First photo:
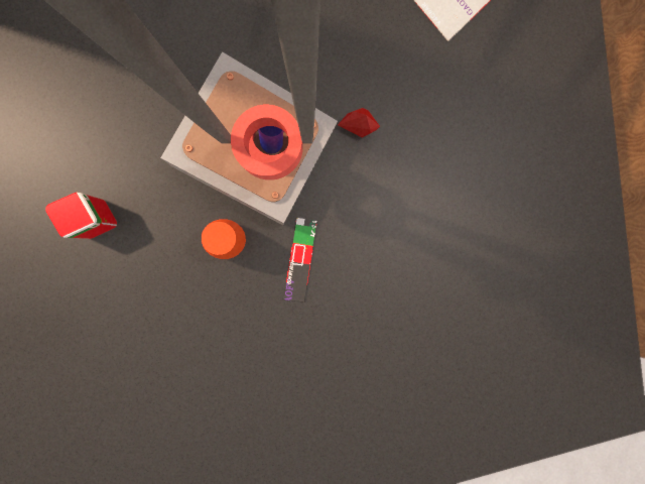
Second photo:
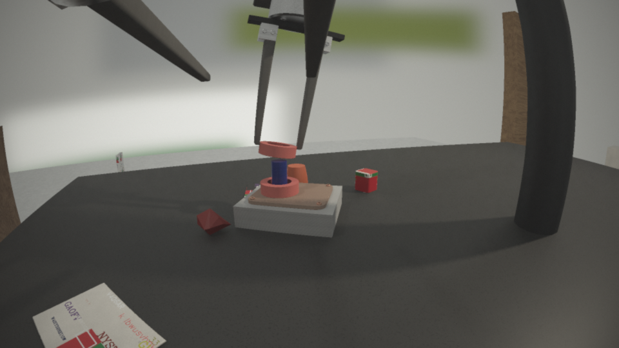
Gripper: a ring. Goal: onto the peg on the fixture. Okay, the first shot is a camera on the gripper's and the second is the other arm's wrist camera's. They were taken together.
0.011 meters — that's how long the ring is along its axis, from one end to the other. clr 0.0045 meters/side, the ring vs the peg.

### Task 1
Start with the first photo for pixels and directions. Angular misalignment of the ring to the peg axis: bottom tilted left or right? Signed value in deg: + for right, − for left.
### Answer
9

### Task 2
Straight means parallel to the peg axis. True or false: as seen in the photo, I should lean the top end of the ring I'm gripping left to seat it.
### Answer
False

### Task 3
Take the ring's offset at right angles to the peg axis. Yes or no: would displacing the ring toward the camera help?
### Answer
No

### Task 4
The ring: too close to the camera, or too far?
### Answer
Too close

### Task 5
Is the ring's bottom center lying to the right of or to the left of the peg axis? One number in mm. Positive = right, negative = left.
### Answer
-1.1

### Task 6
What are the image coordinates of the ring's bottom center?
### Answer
(269, 146)

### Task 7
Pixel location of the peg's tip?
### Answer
(270, 123)

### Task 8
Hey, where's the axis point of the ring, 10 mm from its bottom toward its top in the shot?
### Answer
(266, 140)

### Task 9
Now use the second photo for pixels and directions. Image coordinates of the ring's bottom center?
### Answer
(276, 154)

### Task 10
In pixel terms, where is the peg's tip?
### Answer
(278, 160)

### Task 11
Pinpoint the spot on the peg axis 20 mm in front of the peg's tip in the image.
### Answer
(278, 140)

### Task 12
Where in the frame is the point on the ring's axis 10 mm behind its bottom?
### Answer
(278, 145)

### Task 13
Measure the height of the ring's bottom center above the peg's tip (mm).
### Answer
3.2

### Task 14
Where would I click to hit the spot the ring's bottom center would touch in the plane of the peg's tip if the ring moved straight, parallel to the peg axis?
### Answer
(276, 157)

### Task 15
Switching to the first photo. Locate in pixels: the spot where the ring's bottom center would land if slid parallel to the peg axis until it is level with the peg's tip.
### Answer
(270, 148)
